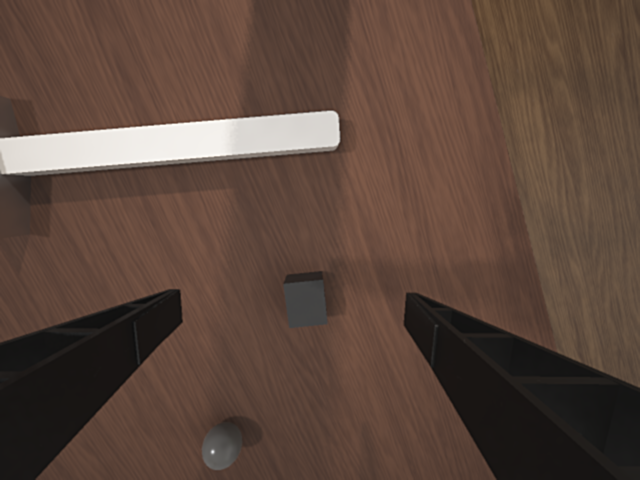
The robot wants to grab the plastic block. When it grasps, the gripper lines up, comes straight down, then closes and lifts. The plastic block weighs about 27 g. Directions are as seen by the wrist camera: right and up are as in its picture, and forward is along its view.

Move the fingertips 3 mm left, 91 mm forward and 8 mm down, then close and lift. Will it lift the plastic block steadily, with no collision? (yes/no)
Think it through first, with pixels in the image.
Open fingertips: [236, 288] and [365, 290]
Their height above the table: 21 mm
Way in: clear.
The fingers overlap it by 4 mm from their tips.
Width at the pads: 33 mm
Once gripped, the pads press on it head-on.
Weight: about 27 g
Center of mass: [306, 298], 12 mm horizontally from the middle of where it's gripped
The pads can hold that.
Answer: yes

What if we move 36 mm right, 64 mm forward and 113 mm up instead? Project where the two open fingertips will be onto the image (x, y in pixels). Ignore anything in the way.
[279, 124] and [427, 128]

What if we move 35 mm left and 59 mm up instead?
[107, 179] and [330, 183]

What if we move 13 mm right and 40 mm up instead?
[209, 220] and [431, 224]

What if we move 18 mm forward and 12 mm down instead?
[199, 319] and [393, 322]

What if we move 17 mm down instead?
[182, 342] and [404, 345]

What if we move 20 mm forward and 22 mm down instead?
[200, 337] and [393, 339]

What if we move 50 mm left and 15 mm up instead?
[75, 274] and [298, 277]
